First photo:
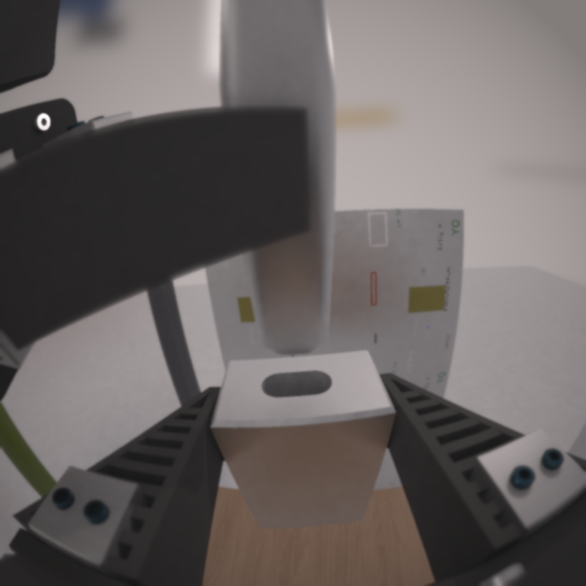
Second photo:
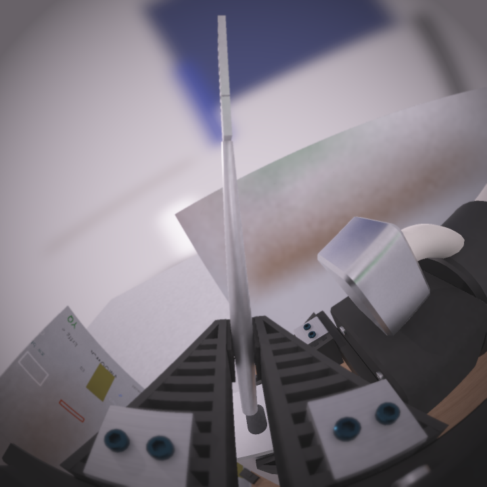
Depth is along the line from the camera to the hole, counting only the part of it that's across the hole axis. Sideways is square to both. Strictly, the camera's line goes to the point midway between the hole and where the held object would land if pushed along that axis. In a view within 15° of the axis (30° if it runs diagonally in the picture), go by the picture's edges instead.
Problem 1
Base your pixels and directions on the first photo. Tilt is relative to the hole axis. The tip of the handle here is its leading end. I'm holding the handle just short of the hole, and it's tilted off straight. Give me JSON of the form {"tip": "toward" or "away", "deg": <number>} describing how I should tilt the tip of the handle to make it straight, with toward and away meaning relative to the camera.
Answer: {"tip": "toward", "deg": 17.9}

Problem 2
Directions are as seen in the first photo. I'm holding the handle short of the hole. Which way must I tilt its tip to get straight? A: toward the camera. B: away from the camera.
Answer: A

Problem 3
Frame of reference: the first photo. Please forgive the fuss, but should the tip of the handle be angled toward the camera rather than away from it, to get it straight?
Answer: Yes

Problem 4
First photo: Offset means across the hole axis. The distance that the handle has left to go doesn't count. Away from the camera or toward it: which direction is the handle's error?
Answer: Toward the camera.

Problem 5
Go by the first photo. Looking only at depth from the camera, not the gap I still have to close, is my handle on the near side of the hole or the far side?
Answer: It's on the near side.
